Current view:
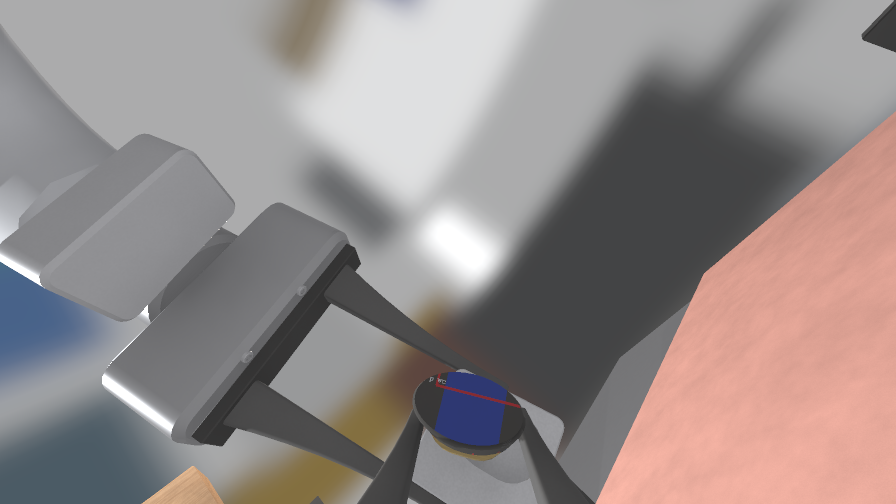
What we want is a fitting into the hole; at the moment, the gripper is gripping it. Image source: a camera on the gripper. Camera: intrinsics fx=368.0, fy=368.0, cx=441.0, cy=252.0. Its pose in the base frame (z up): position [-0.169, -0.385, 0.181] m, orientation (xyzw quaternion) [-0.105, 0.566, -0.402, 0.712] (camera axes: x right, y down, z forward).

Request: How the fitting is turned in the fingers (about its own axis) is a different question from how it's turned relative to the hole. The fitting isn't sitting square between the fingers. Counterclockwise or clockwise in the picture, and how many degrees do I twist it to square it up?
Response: Counterclockwise, 15°

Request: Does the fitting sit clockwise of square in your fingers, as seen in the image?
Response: Yes

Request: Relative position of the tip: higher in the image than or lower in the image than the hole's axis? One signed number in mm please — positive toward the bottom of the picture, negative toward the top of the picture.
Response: -4

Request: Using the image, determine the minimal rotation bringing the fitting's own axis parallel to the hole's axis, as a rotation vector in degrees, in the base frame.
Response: [0, 2, 2]

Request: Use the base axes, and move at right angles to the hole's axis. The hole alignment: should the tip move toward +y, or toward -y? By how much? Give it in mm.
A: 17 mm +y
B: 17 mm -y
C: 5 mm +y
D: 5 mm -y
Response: D

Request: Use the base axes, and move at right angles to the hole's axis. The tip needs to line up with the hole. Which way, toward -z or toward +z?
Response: -z

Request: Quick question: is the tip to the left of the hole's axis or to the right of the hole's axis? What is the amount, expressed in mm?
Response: 11 mm left

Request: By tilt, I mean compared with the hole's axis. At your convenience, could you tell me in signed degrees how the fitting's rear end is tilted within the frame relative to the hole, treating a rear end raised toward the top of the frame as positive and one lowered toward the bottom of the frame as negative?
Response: -2°

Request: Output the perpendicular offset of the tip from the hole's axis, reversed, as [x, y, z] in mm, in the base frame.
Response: [-0.8, -5.0, -10.4]

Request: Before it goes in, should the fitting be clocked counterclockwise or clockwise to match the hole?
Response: clockwise

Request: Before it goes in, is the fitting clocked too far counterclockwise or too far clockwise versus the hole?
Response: counterclockwise

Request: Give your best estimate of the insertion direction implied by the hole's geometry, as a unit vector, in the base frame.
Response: [0.99, 0.06, -0.11]

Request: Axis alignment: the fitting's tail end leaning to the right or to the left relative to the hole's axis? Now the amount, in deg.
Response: 0 degrees

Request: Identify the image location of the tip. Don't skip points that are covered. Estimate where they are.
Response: x=469, y=426

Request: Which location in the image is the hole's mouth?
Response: x=499, y=439

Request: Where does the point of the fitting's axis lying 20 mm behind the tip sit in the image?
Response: x=468, y=419

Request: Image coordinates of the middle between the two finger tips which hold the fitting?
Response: x=468, y=413

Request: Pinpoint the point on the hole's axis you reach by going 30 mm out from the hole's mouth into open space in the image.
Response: x=505, y=425

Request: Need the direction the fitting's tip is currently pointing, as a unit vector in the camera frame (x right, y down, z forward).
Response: [0.07, 0.52, 0.85]

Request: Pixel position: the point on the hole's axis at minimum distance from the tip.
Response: x=499, y=437

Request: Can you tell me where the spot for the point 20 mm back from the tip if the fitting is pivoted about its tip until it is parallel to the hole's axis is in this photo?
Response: x=468, y=416

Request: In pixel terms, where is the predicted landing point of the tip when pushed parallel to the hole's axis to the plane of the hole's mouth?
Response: x=469, y=428
